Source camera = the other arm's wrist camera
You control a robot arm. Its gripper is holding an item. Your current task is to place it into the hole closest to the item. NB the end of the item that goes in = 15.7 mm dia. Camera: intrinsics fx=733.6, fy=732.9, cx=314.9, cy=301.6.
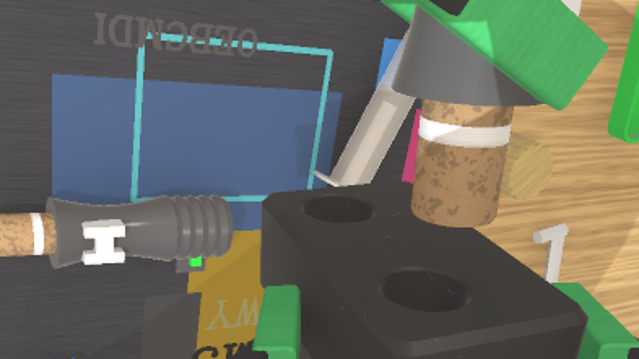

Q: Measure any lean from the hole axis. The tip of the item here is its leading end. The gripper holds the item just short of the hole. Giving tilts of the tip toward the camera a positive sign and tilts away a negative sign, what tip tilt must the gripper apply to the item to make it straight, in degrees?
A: -4.6°

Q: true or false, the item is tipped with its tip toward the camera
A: true

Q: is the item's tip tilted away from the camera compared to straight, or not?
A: no

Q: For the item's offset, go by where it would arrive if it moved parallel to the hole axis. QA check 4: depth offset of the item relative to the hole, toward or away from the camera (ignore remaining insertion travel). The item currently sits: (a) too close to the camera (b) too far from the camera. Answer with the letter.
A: b

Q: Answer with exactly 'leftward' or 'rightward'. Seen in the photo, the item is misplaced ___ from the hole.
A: rightward

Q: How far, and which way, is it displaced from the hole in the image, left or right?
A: 3 mm right

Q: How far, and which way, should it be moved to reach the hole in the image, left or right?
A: 3 mm left
